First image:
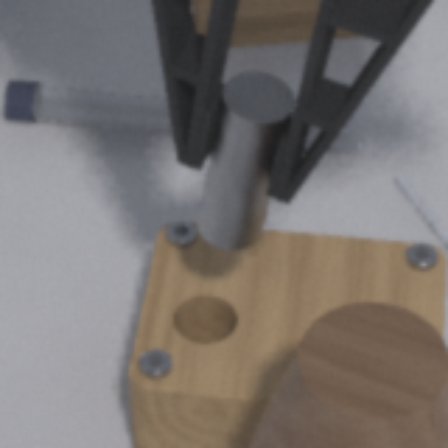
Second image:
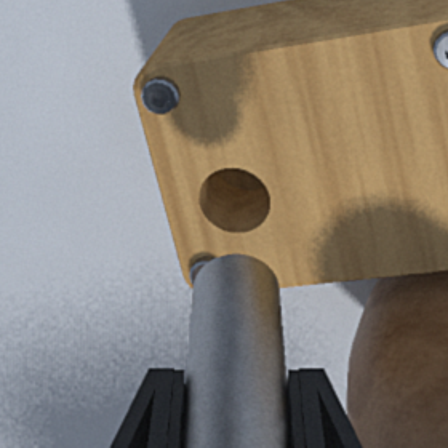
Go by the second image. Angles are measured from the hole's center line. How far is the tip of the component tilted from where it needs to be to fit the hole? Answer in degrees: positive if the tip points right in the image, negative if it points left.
-9°

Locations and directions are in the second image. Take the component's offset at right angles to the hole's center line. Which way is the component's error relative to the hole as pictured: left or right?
Right

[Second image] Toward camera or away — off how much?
3 mm toward the camera.
